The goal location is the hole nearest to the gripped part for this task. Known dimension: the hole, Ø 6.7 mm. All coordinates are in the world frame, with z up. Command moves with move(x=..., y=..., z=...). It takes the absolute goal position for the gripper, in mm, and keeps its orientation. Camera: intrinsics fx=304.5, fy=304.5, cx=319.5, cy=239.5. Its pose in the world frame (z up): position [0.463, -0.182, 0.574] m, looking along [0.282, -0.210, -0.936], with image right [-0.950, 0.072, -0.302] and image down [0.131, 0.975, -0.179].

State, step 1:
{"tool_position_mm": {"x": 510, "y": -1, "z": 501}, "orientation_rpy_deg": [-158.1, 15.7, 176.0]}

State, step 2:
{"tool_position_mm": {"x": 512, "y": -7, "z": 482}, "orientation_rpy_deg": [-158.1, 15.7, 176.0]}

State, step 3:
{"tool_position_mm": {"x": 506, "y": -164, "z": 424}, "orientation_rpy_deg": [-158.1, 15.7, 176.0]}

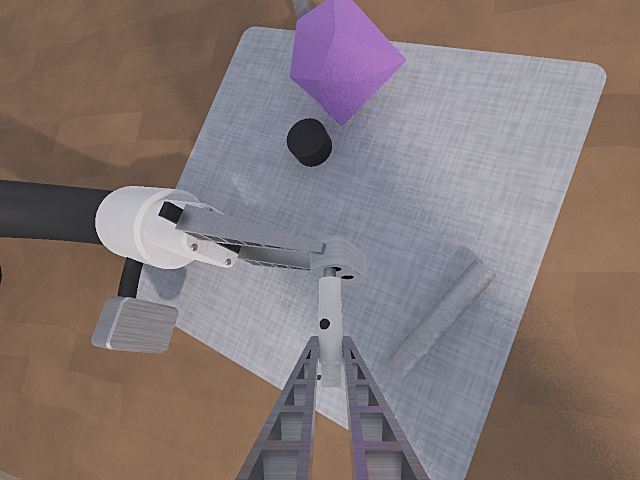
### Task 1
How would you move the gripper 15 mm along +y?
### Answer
move(x=506, y=-149, z=424)
